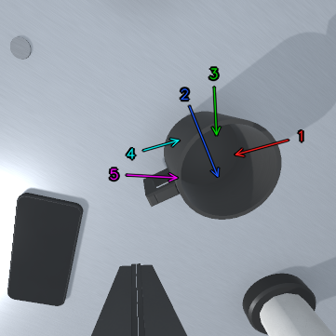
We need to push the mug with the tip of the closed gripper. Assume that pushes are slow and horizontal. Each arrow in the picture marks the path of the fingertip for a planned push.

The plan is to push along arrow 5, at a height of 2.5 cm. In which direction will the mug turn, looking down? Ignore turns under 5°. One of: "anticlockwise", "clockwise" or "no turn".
anticlockwise
